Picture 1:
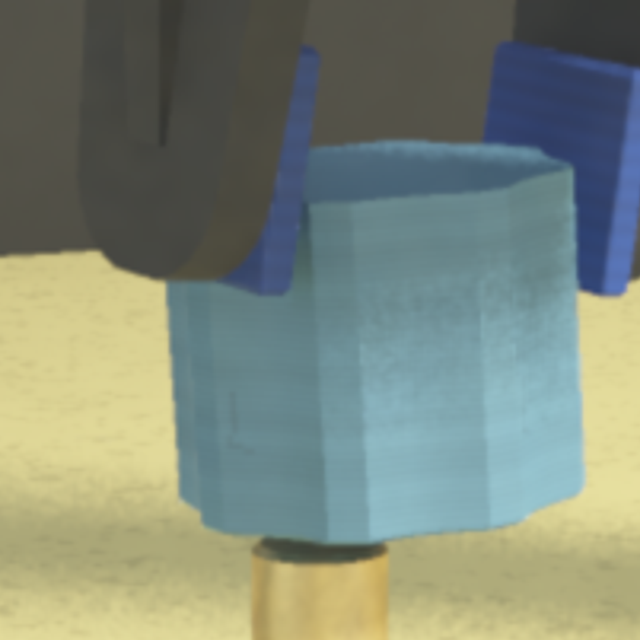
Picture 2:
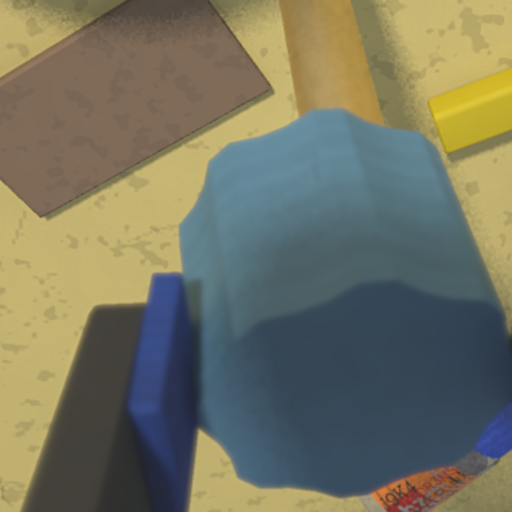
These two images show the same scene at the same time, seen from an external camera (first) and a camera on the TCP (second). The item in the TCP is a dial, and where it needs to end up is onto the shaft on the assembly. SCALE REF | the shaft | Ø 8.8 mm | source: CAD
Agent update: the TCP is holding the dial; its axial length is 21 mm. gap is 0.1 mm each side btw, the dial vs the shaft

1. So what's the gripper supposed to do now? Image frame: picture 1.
Tilt the dial's rear end 3° right, pivoting on its leading end. Shift the dial 4.1 mm left and 1.7 mm to the near side. Then guide it straight on.
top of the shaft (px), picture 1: (320, 541)
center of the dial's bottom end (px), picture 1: (383, 496)
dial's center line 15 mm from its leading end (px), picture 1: (371, 268)
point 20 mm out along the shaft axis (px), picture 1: (319, 234)
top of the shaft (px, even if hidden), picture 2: (361, 212)
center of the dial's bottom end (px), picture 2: (319, 224)
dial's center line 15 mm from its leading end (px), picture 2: (349, 341)
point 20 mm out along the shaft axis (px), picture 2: (395, 366)
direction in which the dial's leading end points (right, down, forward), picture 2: [-0.18, -0.69, 0.70]
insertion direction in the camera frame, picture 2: [-0.12, -0.68, 0.72]
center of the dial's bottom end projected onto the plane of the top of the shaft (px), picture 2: (316, 206)
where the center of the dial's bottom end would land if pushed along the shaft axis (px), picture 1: (383, 535)
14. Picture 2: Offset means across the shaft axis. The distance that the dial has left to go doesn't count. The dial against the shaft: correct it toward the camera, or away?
away
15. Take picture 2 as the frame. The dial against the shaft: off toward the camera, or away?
toward the camera
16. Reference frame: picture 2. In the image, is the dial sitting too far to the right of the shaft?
No
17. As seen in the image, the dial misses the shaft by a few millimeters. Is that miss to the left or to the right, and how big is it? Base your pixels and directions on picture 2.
To the left, 4.0 mm
